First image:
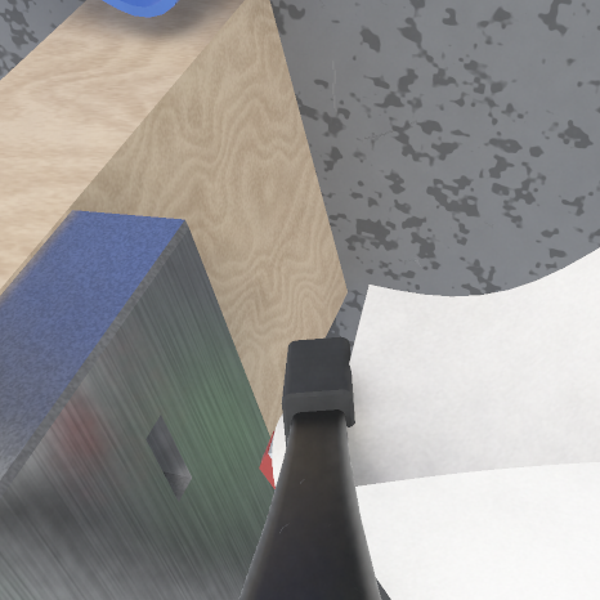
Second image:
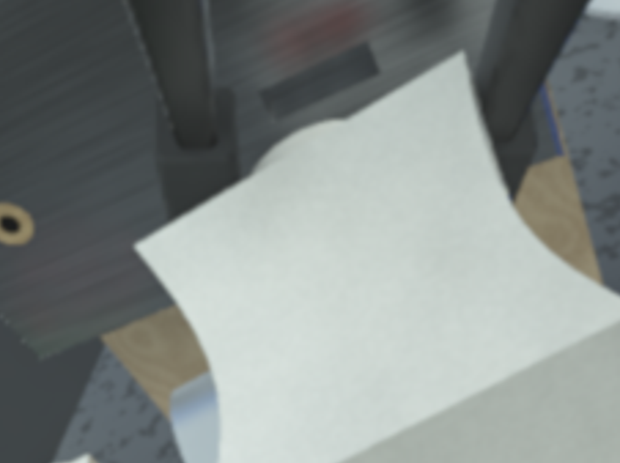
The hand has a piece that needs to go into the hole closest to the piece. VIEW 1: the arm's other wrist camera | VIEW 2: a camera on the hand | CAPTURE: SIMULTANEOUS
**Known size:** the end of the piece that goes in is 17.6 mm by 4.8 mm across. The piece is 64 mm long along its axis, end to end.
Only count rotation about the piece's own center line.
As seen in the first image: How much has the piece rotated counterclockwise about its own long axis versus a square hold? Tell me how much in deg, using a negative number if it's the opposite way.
25
